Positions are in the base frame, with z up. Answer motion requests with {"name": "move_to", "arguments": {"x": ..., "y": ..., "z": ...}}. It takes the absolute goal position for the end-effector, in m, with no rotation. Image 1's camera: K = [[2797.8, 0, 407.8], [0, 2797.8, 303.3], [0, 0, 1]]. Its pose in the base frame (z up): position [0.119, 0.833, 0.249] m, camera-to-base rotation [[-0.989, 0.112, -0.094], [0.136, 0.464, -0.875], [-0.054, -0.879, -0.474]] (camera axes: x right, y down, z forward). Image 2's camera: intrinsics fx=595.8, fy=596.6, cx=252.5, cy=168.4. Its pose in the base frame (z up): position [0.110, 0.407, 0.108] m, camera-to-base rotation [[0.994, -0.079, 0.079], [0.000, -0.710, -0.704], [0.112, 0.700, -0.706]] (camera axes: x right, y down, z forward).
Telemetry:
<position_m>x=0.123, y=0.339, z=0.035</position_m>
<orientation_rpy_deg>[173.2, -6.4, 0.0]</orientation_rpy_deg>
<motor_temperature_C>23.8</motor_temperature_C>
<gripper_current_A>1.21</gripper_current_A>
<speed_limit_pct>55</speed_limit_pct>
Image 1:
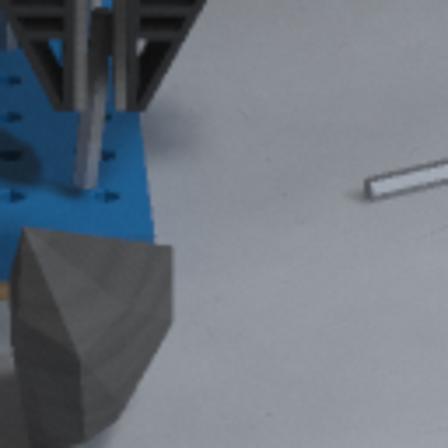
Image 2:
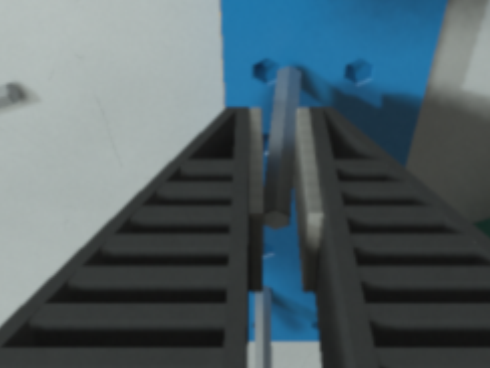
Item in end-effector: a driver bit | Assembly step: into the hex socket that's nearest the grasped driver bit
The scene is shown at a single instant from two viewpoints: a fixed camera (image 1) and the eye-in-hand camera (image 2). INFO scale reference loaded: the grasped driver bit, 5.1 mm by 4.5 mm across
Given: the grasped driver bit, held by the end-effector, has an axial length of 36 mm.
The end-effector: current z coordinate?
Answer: 0.035 m
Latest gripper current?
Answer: 1.21 A
